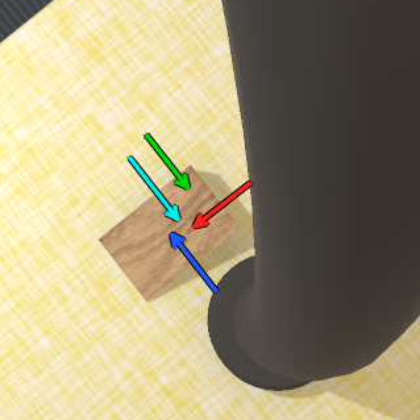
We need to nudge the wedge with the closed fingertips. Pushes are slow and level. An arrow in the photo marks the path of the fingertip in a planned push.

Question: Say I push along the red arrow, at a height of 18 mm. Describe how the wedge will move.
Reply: It slides, and turns clockwise by about 20° (seen from above).
